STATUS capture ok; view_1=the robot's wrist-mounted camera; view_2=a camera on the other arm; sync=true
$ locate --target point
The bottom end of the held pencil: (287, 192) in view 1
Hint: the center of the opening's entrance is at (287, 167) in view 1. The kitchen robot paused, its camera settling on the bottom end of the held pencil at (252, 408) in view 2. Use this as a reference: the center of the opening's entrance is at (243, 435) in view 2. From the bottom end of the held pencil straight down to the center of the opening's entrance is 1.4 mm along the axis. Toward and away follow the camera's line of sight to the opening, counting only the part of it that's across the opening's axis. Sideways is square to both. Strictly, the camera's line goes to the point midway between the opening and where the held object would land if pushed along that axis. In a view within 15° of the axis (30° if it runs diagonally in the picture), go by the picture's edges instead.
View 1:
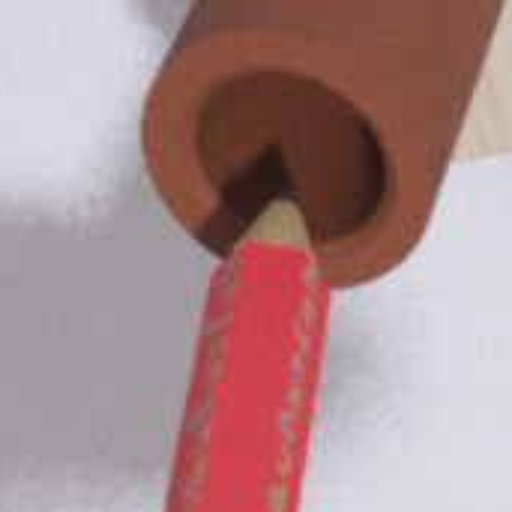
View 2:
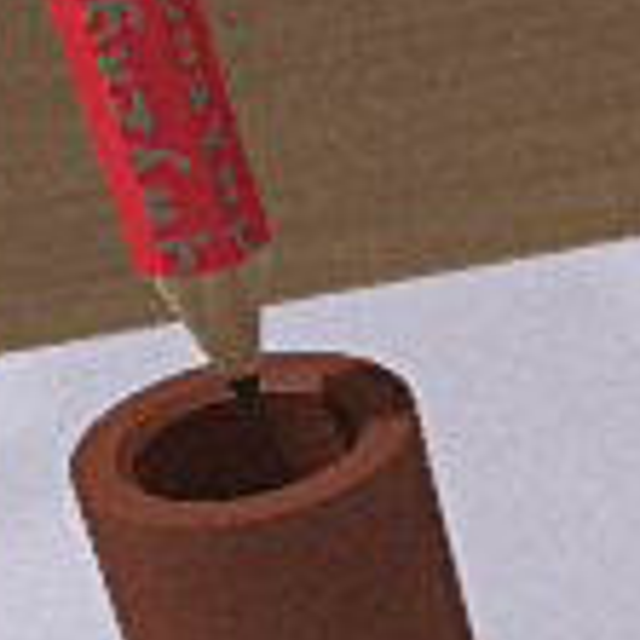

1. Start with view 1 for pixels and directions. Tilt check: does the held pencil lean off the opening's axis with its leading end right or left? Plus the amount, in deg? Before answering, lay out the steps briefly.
Leading end at (287, 192)
30 mm back along its center line: (243, 441)
If it were straight, that would be at (192, 420)
The difference has a component of 55.5 px right
At about 13.57 px/mm, that's 55.5 / 13.57 = 4.1 mm
Its rear end leans asin(4.1 / 30) = 8° that way, so its leading end points left
So: left, 8 degrees
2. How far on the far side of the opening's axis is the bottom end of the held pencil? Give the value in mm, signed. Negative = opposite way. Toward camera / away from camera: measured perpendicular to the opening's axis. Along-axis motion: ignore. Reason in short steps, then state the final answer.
View 1: leading end at (287, 192), opening at (287, 167)
View 2: leading end at (252, 408), opening at (243, 435)
Let g be the gap along the axis, d the offset away from view 1's camera, and s the offset to the right in view 1
s ≈ 0.8 mm
In view 1 it looks 1.9 mm out along the axis: 0.61 g + 0.79 d = 1.9
In view 2 it looks 1.7 mm out along the axis: 0.89 g + 0.09 d + 0.45 s = 1.7
Solving: g = 1.4 mm, d = 1.3 mm
So: 1.3
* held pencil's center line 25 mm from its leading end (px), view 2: (147, 75)
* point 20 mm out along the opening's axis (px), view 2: (170, 183)
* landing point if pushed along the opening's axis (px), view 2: (257, 424)
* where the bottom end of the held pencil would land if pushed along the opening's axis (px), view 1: (291, 183)
